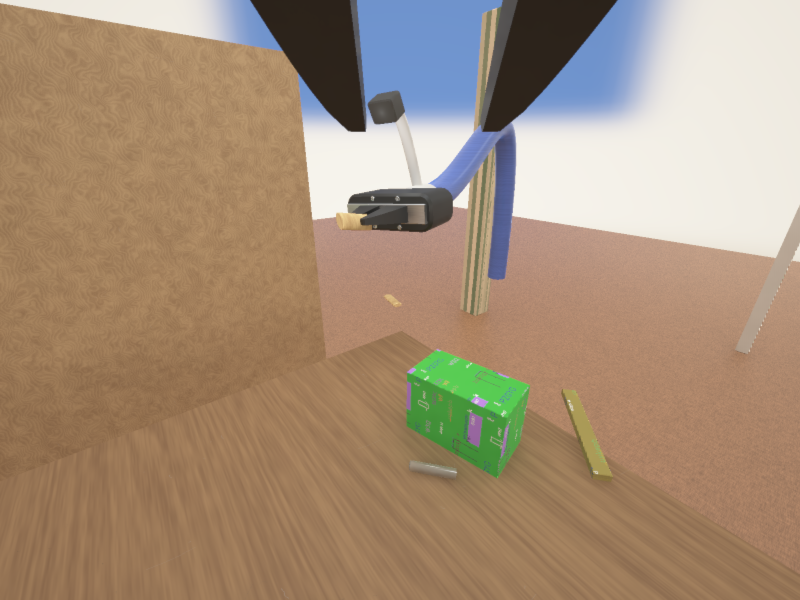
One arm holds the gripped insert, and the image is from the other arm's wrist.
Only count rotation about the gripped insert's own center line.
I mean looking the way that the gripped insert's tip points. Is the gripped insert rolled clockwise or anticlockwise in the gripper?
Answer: clockwise
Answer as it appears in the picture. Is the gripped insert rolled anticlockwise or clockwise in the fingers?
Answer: anticlockwise
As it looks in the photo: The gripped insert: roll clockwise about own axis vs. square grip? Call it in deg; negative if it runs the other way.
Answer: -21
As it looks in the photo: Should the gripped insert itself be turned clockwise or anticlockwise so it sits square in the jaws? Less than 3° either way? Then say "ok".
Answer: clockwise
